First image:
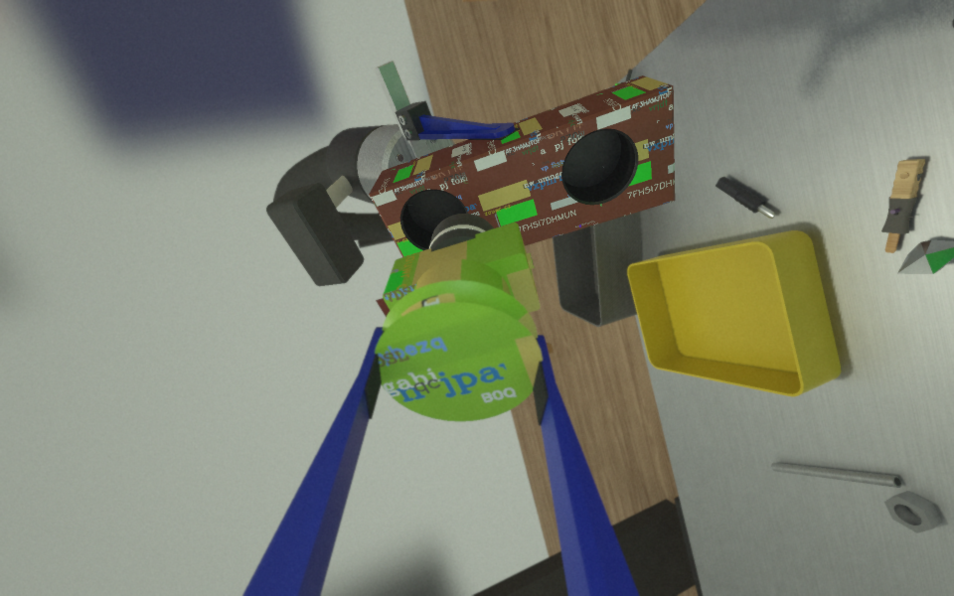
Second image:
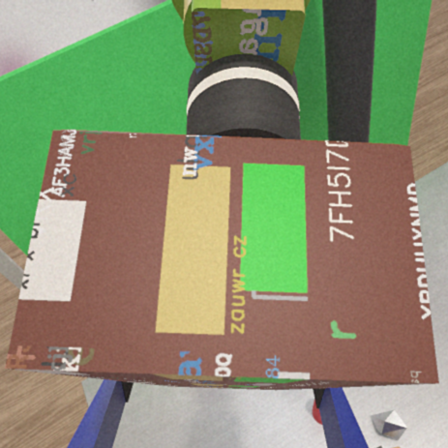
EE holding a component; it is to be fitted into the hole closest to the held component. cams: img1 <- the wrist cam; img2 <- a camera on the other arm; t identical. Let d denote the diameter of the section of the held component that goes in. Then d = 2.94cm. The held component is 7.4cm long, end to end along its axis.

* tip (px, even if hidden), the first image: (465, 244)
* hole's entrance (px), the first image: (435, 222)
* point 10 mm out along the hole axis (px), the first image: (433, 232)
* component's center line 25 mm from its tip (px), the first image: (463, 274)
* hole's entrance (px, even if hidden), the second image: (219, 211)
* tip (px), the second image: (243, 166)
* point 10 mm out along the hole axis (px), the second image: (221, 168)
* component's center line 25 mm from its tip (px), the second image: (242, 87)
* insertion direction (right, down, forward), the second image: [-0.03, 0.96, -0.27]
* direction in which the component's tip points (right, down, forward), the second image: [0.00, 0.96, -0.27]
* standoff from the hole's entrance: 20 mm
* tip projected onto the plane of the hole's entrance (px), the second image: (241, 239)
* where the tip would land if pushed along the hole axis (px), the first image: (465, 223)
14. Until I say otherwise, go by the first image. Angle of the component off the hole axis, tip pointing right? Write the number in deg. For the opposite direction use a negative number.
1
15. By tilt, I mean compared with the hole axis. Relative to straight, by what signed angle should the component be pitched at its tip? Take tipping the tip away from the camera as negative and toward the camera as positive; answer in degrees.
+2°
